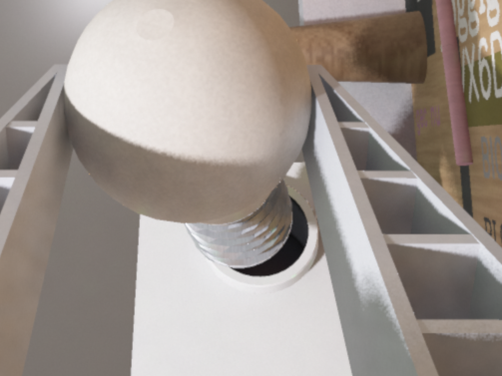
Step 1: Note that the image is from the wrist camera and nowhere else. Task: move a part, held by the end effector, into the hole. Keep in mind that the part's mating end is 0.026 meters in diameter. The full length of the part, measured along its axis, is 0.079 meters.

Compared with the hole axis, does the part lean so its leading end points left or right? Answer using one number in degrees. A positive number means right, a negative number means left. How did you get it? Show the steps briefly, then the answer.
Leading end at (241, 219)
50 mm back along its center line: (194, 112)
If it were straight, that would be at (227, 104)
The difference has a component of 34.3 px left
At about 5.07 px/mm, that's 34.3 / 5.07 = 6.8 mm
Its tail end leans asin(6.8 / 50) = 8° that way, so its leading end points right
Answer: 8
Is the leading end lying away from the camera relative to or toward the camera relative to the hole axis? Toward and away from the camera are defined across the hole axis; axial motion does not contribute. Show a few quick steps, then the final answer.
Leading end at (241, 219), hole at (258, 229)
Gap along the axis ≈ 26.3 mm
Pushed straight in, it lands at (247, 264)
Its miss has a component of 33.3 px toward the camera
Scale that way ≈ 3.45 px/mm
Offset = 33.3 / 3.45 = 9.7 mm
Answer: Toward
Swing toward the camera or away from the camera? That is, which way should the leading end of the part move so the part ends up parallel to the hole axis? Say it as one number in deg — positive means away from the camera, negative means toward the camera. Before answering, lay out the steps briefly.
If it were straight, the part would be seen about 27° from end-on
It's seen about 27° from end-on
Its tail end leans 27 - 27 = 0°
Answer: 0
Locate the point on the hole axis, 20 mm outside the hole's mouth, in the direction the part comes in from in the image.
(255, 195)
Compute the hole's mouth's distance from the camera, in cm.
23.7 cm
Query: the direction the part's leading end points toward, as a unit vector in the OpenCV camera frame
[0.24, 0.59, 0.77]
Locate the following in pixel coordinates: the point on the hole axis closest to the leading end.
(254, 183)
